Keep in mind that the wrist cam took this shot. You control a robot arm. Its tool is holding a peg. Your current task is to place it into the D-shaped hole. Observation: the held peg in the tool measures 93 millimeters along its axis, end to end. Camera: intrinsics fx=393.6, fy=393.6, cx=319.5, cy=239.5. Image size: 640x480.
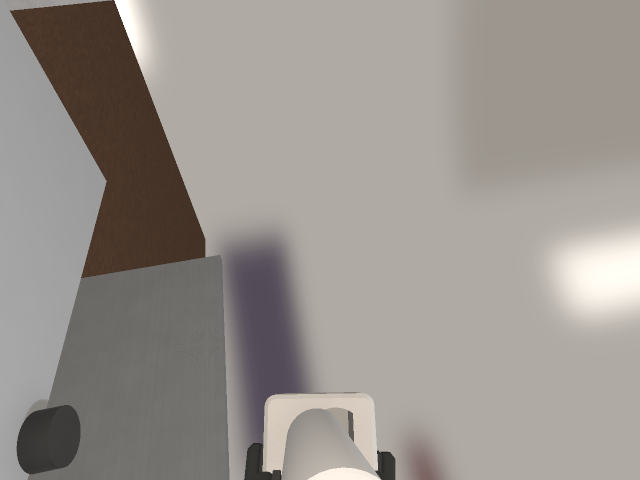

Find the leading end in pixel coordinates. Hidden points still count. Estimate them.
(316, 440)

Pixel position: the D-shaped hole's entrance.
(336, 440)

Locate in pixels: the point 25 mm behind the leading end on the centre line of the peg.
(320, 454)

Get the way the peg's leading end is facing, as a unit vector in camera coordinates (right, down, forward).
[-0.06, 0.30, 0.95]

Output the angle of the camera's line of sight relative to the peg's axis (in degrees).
9.9

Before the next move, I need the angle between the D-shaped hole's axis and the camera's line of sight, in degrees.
6.6

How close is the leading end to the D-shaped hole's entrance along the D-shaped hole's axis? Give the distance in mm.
Unclear from nearly end-on: roughly 0 to 12 mm. A side view would help.

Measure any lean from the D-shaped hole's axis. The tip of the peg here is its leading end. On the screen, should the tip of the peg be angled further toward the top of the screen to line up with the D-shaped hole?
No

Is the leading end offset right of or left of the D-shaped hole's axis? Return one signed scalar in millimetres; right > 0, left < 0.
-8

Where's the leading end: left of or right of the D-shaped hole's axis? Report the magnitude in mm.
8 mm left

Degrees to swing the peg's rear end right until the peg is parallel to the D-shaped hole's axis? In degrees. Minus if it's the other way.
-4.1

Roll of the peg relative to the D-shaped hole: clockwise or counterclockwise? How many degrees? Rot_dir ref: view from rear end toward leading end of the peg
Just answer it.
0.4° clockwise
